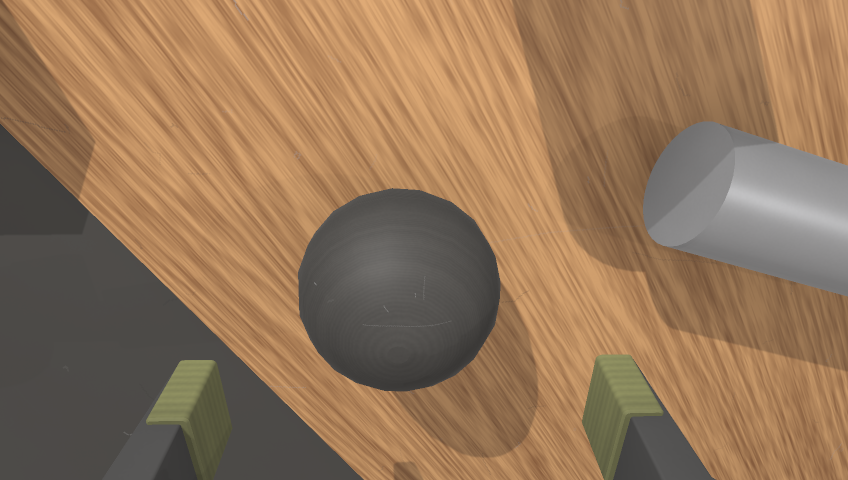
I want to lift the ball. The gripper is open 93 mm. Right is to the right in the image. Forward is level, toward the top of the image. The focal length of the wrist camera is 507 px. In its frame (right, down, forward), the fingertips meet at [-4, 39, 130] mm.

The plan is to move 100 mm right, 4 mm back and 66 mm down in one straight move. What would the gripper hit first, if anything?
The ball

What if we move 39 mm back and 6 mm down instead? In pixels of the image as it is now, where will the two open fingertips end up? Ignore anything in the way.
[256, 475] and [561, 469]

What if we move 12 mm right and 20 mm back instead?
[283, 449] and [618, 442]

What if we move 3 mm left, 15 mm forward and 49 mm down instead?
[255, 250] and [539, 248]
